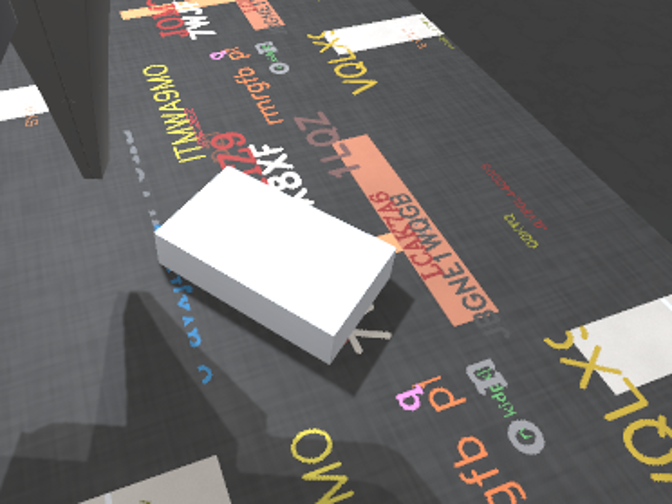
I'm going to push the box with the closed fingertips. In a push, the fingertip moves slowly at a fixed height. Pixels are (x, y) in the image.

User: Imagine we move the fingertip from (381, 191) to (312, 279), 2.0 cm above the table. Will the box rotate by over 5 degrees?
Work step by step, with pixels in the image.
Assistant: In the image, it goes mostly down.
The center of mass is at (273, 255). Projected to the push's height, it's at (274, 245).
The push's line passes right of the center of mass.
Pushing down, right of the center of mass, turns it clockwise.
Answer: Yes
